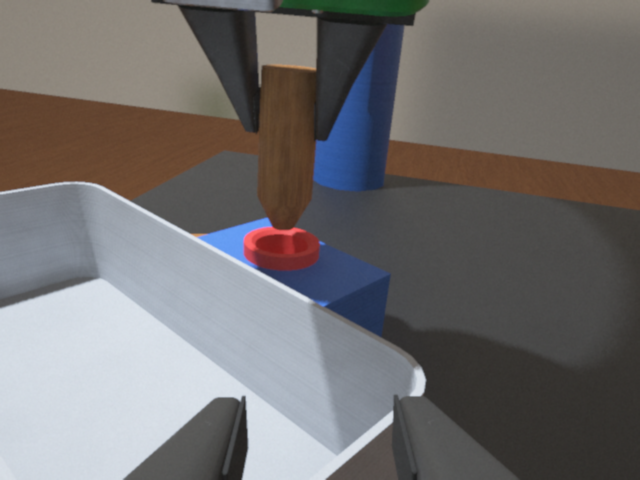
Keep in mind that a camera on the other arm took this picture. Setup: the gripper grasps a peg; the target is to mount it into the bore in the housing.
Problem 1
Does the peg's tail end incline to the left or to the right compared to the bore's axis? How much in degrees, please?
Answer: 0 deg
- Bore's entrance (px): (282, 241)
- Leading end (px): (282, 226)
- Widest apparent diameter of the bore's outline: 53 px
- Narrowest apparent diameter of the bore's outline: 21 px
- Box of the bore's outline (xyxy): [255, 230, 308, 252]
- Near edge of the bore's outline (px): (281, 252)
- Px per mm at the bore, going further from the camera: 0.8
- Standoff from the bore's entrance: 8.1 mm
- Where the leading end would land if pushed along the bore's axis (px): (282, 240)
